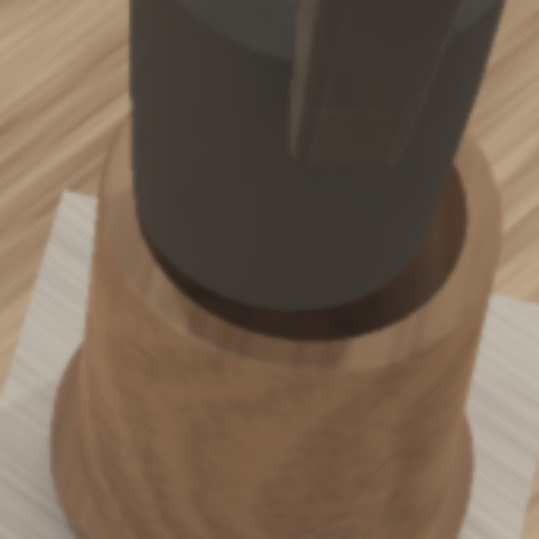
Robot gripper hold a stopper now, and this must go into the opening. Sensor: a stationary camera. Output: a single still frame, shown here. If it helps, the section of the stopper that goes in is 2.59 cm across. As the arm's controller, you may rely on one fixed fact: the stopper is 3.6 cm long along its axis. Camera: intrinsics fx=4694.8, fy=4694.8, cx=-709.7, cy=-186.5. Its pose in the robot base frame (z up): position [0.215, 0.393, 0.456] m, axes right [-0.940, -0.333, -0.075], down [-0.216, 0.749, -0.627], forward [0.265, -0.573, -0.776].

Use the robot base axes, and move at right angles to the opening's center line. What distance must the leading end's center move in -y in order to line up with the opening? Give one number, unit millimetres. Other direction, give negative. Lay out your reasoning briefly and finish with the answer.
Move right ≈ 1.6 mm, along [-1.00, -0.08, 0.00]
Move away from the camera ≈ 5.7 mm, along [0.08, -1.00, 0.00]
y: 1.6 × -0.08 + 5.7 × -1.0 = -5.8 mm
Answer: 5.8
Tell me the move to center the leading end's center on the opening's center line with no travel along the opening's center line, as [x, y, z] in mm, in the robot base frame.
[-1.1, -5.8, 0.0]
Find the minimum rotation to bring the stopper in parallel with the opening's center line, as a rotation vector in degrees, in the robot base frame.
[1, 0, 0]
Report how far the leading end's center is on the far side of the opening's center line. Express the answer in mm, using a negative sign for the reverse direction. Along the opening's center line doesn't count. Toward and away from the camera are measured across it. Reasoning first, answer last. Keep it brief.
Leading end at (282, 182), opening at (300, 202)
Gap along the axis ≈ 10.6 mm
Pushed straight in, it lands at (271, 258)
Its miss has a component of 59.5 px towards the camera
Scale that way ≈ 10.37 px/mm
Offset = 59.5 / 10.37 = 5.7 mm
Answer: -5.7
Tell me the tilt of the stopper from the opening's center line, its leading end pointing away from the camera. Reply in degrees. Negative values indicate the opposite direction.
1
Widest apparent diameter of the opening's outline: 335 px
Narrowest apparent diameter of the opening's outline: 267 px
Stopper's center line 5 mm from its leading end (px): (288, 146)
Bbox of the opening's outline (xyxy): [135, 70, 467, 341]
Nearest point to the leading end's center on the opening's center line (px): (312, 126)
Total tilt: 1°
